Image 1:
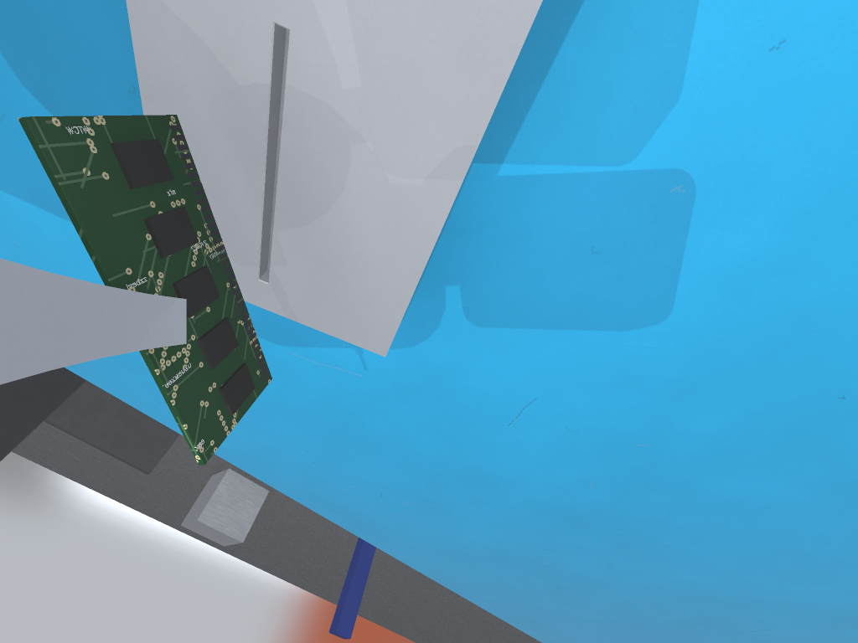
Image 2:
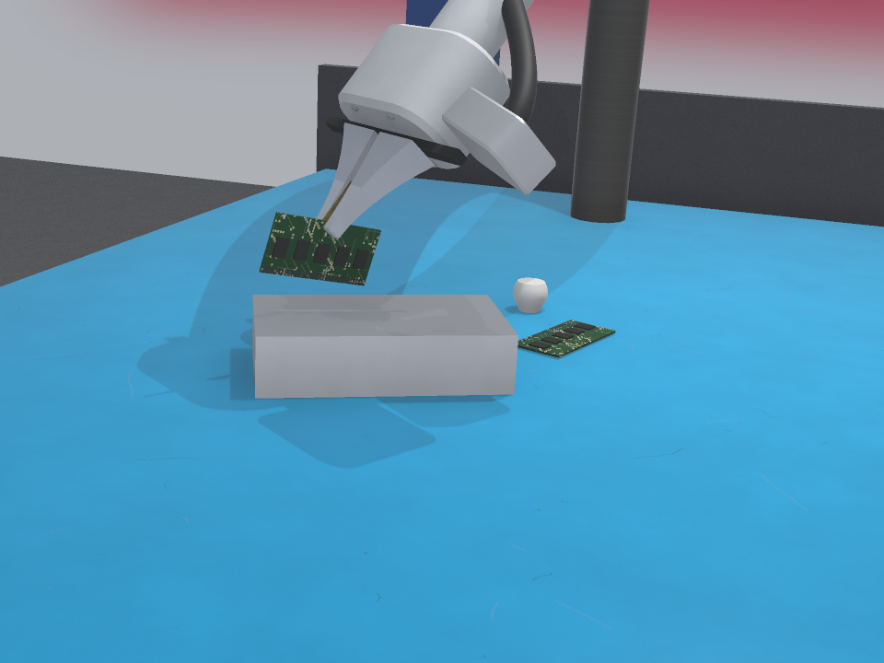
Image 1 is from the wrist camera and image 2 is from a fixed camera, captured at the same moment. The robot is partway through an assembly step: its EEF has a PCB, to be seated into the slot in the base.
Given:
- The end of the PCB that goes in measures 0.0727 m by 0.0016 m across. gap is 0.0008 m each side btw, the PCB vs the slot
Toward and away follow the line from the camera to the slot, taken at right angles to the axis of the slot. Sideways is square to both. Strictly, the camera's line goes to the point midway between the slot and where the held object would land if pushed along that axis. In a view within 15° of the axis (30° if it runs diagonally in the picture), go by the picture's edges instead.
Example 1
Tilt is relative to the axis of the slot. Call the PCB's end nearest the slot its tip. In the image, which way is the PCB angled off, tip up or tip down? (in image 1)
Tip down

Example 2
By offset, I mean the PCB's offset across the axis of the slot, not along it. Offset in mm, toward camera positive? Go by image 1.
-14.8 mm

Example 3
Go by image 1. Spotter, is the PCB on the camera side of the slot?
No

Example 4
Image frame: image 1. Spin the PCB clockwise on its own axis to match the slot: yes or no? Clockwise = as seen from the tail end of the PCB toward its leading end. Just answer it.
Yes

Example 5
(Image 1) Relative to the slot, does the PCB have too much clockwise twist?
No.

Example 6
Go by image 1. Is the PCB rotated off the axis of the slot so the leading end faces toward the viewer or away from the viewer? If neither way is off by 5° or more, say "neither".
Away
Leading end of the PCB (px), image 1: [229, 266]
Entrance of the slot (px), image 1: [270, 183]
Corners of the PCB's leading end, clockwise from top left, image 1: [173, 123], [180, 122], [271, 374], [266, 374]
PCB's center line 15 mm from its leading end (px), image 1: [194, 288]
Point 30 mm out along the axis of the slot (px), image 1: [203, 240]
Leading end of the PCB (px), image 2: [313, 279]
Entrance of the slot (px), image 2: [342, 310]
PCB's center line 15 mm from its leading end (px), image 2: [320, 254]
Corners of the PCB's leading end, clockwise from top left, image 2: [261, 271], [360, 284], [362, 285], [262, 272]
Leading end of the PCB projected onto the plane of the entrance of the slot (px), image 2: [312, 310]
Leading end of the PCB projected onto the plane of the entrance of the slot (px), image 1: [264, 232]
